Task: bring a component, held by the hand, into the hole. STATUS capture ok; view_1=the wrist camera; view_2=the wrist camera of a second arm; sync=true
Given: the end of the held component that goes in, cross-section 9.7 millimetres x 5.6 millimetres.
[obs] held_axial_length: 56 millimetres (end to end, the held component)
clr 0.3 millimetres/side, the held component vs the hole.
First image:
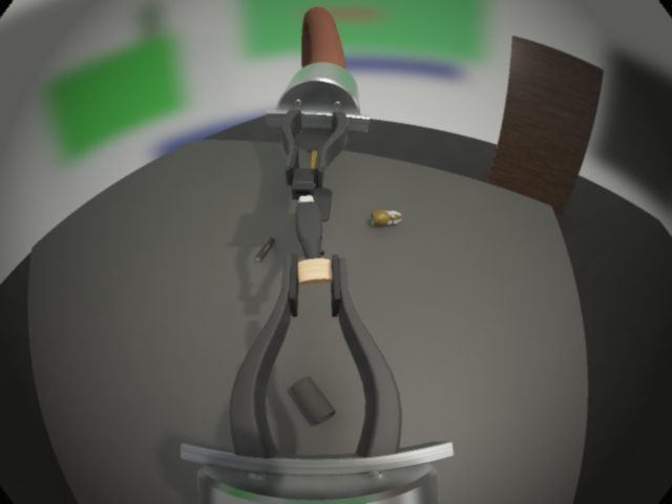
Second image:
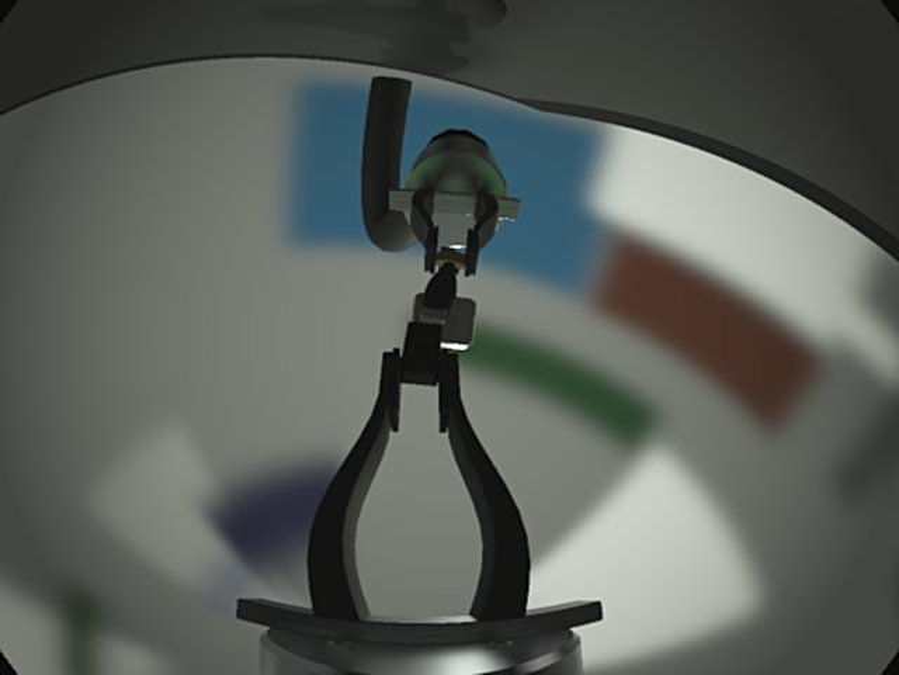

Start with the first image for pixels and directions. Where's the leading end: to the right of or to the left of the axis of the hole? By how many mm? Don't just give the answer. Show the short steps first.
Leading end at (305, 199), hole at (302, 194)
Gap along the axis ≈ 5.6 mm
Pushed straight in, it lands at (306, 193)
Its miss has a component of 3.6 px to the right
Scale that way ≈ 1.69 px/mm
Offset = 3.6 / 1.69 = 2.1 mm
=> 2.1 mm right
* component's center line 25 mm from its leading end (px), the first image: (309, 230)
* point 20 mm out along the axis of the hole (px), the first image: (300, 217)
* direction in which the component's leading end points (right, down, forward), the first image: [-0.16, -0.77, 0.62]
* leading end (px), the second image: (431, 322)
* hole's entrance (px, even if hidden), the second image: (424, 330)
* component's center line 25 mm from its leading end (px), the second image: (442, 287)
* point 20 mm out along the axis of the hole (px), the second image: (429, 299)
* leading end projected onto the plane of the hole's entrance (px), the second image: (430, 332)
